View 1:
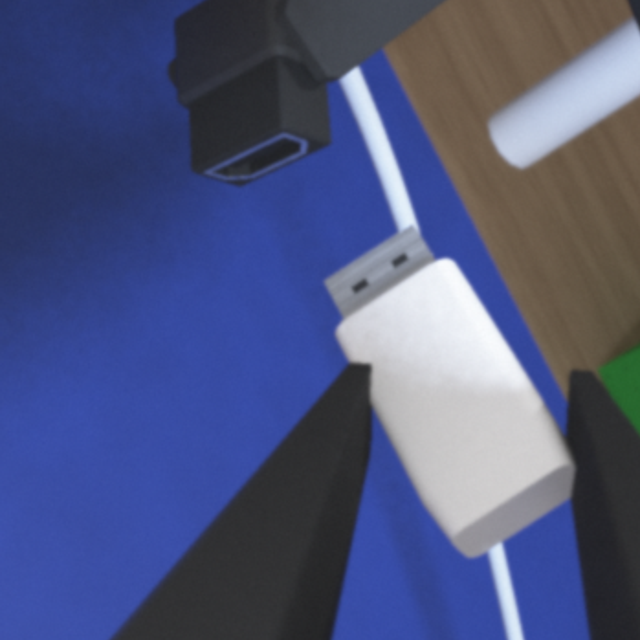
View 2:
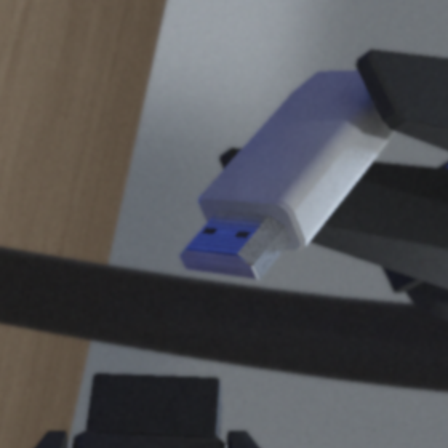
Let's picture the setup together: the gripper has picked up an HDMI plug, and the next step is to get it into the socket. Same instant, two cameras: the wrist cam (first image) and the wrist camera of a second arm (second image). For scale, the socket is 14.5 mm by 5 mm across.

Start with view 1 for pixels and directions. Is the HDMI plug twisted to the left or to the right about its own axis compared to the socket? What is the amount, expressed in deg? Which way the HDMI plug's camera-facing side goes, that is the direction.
Right, 24°

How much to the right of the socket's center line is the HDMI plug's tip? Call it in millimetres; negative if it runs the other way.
+14.0

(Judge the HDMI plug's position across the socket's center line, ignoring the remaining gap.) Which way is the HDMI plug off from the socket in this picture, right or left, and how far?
Right, 14.0 mm

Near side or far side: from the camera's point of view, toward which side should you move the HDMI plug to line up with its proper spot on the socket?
Near side

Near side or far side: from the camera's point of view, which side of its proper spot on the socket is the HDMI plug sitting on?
Far side

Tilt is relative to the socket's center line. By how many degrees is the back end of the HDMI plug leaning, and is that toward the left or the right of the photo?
18°, toward the right.

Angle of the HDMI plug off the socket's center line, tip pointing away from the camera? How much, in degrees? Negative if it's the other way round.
+24

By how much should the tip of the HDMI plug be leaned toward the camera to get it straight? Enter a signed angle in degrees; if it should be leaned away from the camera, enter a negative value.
24°
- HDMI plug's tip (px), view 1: (373, 259)
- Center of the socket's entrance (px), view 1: (260, 159)
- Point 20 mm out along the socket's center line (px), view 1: (269, 301)
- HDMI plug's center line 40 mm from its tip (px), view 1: (508, 493)
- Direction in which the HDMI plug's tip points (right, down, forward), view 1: [-0.44, -0.68, 0.58]
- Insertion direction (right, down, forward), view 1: [-0.11, -0.95, 0.30]
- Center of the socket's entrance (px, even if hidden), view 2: (158, 389)
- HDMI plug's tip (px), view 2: (215, 263)
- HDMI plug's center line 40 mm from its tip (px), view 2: (351, 102)
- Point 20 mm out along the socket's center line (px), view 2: (170, 279)
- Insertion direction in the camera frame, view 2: [-0.09, 0.85, -0.52]
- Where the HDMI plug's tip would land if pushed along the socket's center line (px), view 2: (209, 347)
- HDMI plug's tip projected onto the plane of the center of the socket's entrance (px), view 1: (365, 162)
